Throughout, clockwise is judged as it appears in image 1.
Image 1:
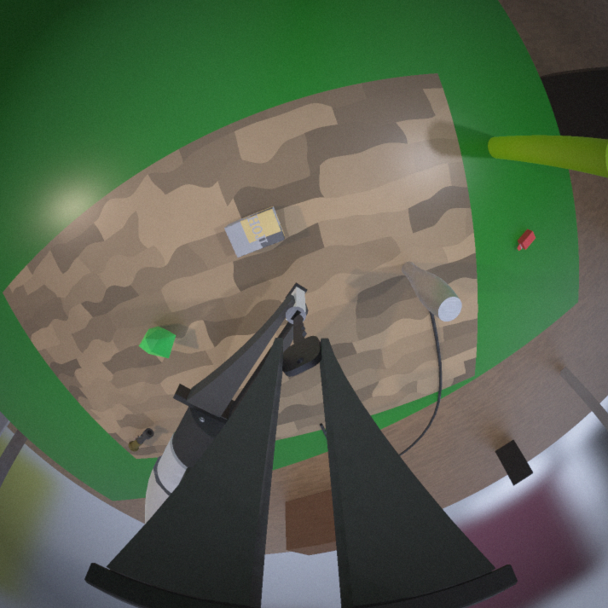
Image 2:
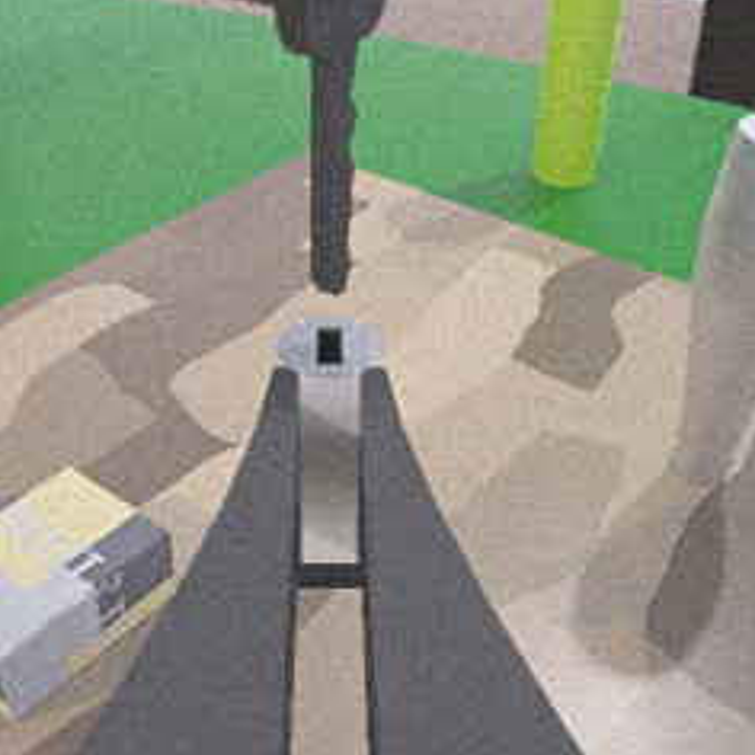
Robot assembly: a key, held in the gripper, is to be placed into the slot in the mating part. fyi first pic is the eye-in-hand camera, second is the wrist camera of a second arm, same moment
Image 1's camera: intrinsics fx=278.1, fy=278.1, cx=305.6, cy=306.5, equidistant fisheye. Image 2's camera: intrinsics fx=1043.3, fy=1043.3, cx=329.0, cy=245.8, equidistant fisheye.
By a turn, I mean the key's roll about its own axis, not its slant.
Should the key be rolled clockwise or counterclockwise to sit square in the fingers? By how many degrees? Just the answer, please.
clockwise, 30 degrees

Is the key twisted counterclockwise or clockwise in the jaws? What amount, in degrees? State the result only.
counterclockwise, 30 degrees
